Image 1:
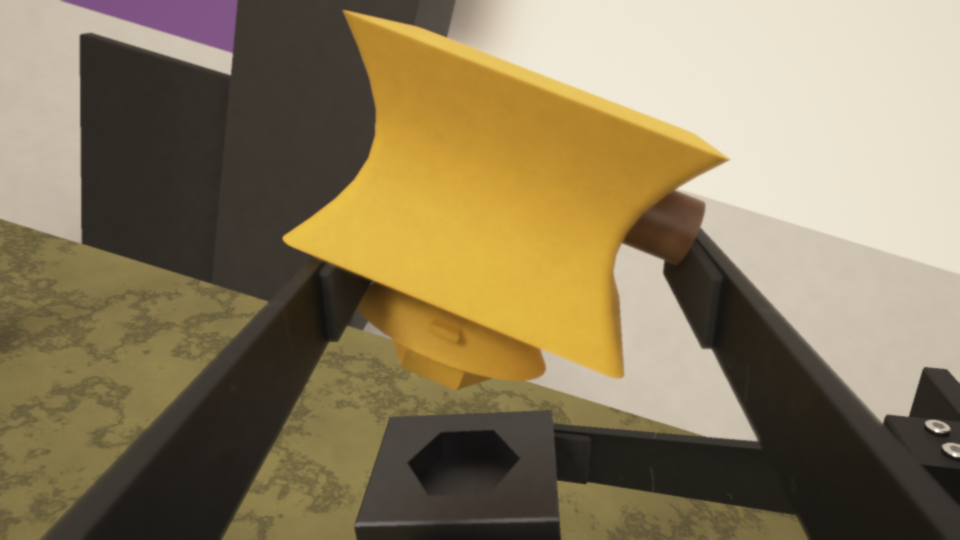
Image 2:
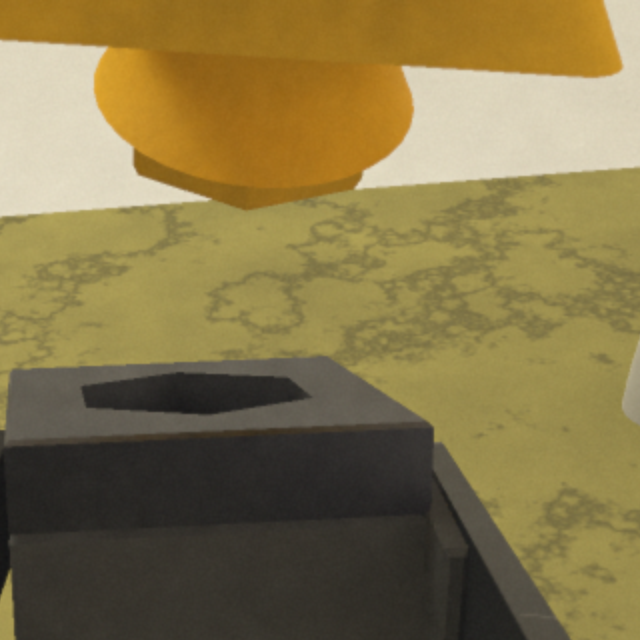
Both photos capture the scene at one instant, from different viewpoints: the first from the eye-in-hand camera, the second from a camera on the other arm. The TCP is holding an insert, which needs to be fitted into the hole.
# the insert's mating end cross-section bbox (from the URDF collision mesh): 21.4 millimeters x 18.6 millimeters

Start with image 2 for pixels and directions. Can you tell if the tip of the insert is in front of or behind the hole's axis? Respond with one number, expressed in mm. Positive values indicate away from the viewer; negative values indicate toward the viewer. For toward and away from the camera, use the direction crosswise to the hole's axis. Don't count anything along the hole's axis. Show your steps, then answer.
Image 2: leading end at (245, 155), hole at (192, 391)
Image 1: leading end at (440, 358), hole at (463, 460)
Let g be the gap along the axis, d the offset away from image 2's camera, and s the offset to the right in image 2
s ≈ 4.7 mm
In image 2 it looks 19.7 mm out along the axis: 0.99 g + 0.17 d = 19.7
In image 1 it looks -1.9 mm across the axis (right is positive): -0.95 d + 0.3 s = -1.9
Solving: g = 19.3 mm, d = 3.5 mm
Answer: 3.5

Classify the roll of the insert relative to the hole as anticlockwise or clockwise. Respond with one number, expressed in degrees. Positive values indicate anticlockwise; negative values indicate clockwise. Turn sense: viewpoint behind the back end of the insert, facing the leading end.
-7

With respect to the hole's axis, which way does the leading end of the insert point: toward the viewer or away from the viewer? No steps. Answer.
Away

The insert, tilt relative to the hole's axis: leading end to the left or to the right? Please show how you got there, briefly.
Leading end at (245, 155)
10 mm back along its center line: (257, 36)
If it were straight, that would be at (244, 28)
The difference has a component of 12.2 px to the right
At about 12.43 px/mm, that's 12.2 / 12.43 = 1.0 mm
Its back end leans asin(1.0 / 10) = 6° that way, so its leading end points to the left
Answer: Left
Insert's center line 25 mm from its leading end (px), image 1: (485, 238)
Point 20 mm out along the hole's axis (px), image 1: (452, 369)
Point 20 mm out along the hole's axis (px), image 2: (188, 150)
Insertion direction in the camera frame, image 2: [0.03, 0.96, 0.28]
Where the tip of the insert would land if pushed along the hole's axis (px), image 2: (246, 383)
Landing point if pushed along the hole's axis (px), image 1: (451, 444)

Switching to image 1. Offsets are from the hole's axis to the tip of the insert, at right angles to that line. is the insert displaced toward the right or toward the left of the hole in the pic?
toward the left

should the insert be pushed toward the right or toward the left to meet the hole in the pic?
toward the right
